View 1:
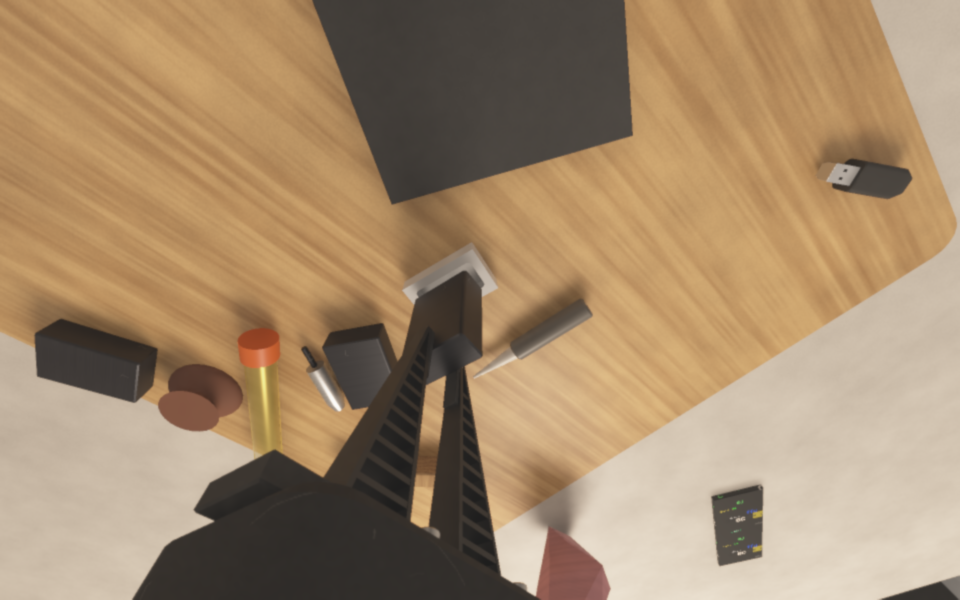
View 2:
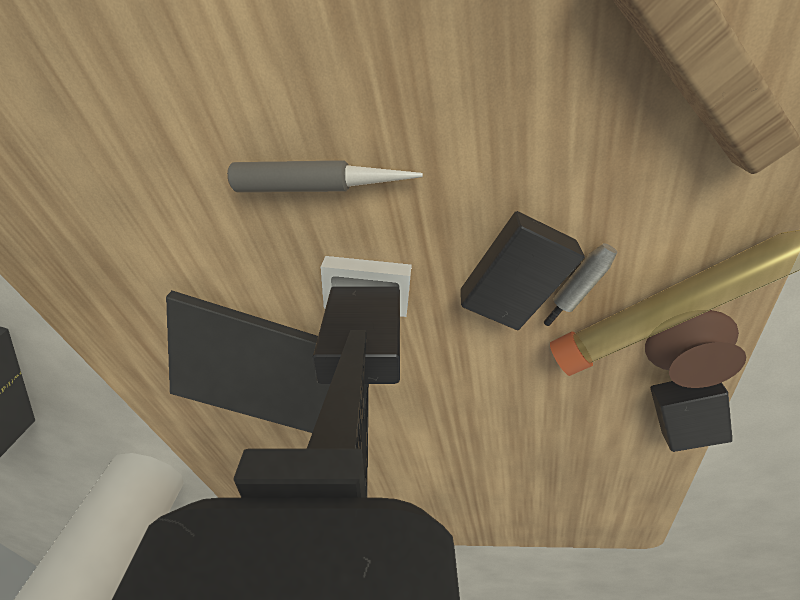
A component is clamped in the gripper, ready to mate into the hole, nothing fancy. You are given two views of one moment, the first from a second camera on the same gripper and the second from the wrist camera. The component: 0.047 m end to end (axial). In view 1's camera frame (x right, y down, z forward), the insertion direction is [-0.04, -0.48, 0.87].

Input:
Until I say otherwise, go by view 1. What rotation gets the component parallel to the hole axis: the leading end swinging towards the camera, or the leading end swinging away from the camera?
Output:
away

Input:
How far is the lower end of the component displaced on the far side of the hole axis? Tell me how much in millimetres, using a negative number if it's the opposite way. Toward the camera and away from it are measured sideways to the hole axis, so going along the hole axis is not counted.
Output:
+1

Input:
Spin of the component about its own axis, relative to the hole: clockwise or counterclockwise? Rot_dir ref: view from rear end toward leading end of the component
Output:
counterclockwise
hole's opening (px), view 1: (450, 289)
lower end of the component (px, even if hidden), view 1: (448, 294)
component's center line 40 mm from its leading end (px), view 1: (441, 351)
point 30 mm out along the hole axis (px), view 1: (448, 321)
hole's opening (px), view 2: (365, 292)
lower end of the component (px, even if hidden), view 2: (365, 299)
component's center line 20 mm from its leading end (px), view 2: (362, 325)
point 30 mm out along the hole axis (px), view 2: (353, 336)
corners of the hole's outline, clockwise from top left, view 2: (330, 275), (399, 283), (397, 309), (332, 302)
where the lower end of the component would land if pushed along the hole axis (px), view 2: (367, 292)
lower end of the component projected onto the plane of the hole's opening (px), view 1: (448, 290)

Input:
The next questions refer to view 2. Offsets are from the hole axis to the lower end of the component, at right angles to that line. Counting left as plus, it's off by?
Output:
-1 mm

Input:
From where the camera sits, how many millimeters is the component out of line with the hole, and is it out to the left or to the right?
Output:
1 mm, to the right
